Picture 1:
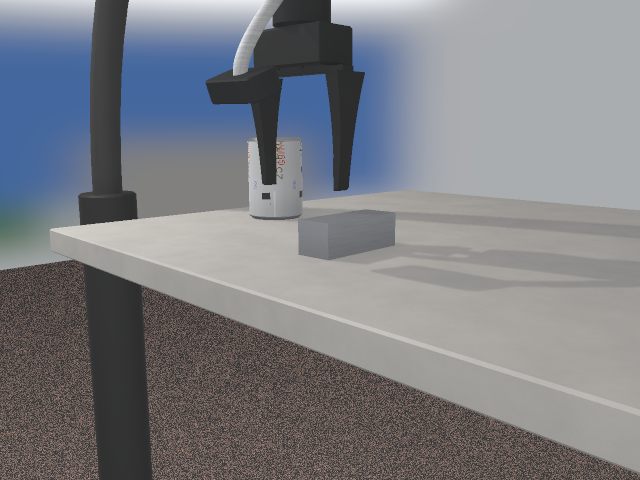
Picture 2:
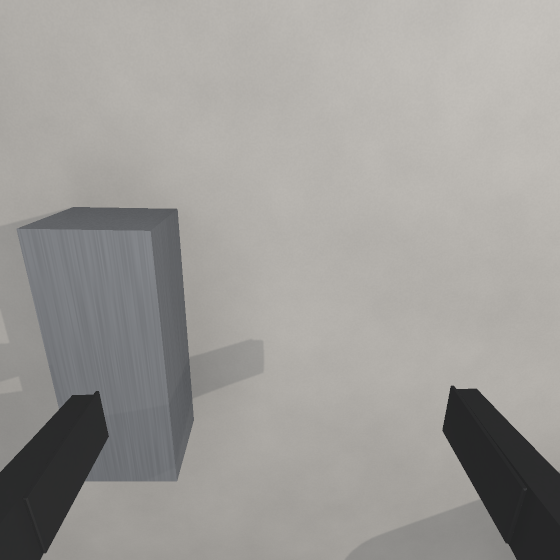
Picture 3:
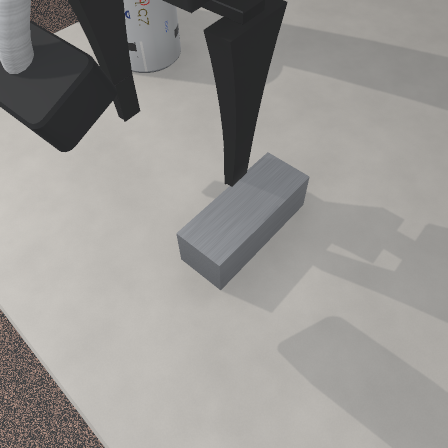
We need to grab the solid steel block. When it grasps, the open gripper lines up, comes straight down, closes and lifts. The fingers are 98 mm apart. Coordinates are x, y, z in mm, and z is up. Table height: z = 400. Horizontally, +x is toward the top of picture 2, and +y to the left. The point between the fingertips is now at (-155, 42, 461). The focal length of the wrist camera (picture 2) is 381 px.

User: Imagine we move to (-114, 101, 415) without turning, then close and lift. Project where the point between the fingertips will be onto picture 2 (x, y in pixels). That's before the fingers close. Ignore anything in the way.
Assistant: (107, 233)

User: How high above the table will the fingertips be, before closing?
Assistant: 15 mm

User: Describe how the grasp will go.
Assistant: It swings in the fingers, since they grip too far from its center of mass.

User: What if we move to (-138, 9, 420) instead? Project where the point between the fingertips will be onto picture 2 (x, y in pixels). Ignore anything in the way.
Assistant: (363, 297)

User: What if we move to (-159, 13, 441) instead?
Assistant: (358, 380)
